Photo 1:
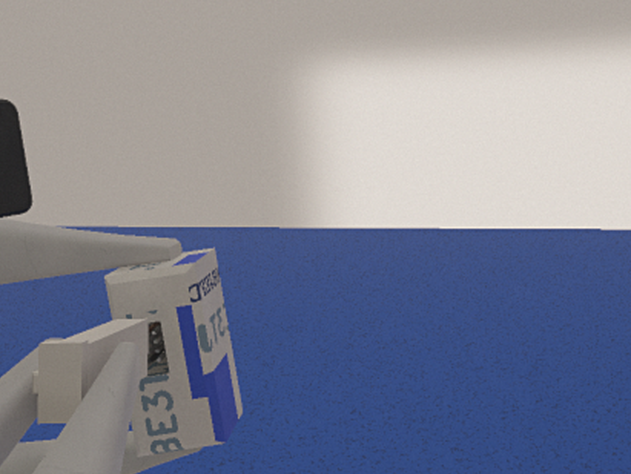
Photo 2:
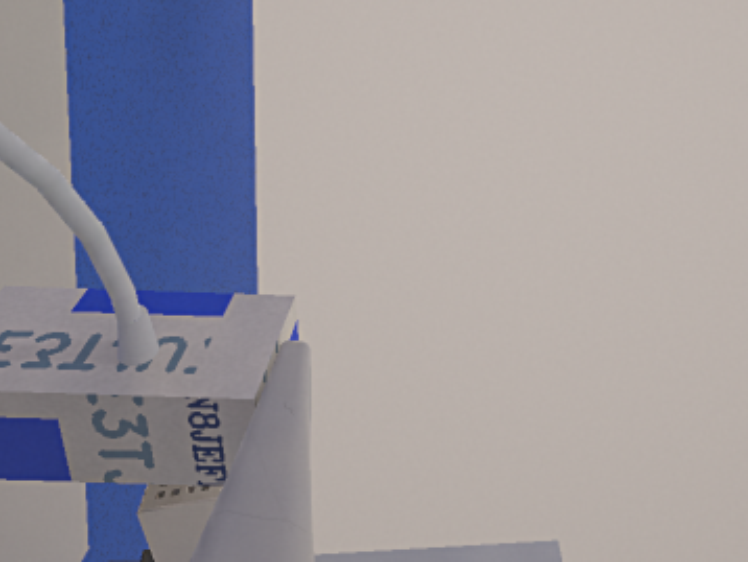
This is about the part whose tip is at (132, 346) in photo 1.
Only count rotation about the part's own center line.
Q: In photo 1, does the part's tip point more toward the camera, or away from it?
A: away
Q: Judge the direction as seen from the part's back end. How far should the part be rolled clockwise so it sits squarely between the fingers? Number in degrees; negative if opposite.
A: 5.5
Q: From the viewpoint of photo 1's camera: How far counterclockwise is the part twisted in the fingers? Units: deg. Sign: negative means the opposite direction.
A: 5.5
